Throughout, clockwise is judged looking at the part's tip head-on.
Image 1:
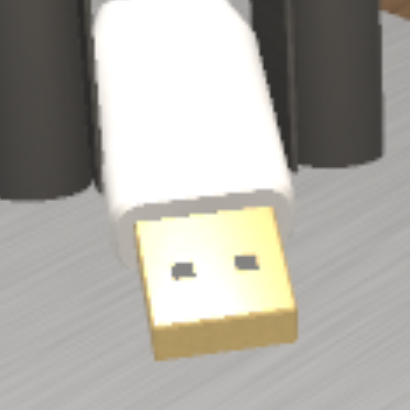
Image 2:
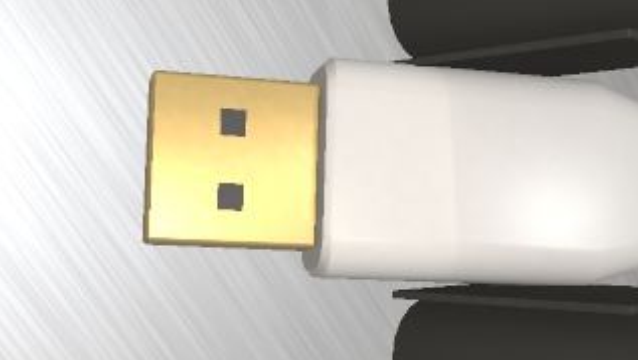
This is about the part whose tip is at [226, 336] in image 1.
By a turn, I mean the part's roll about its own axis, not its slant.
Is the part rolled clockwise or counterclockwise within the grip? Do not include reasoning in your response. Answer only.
counterclockwise
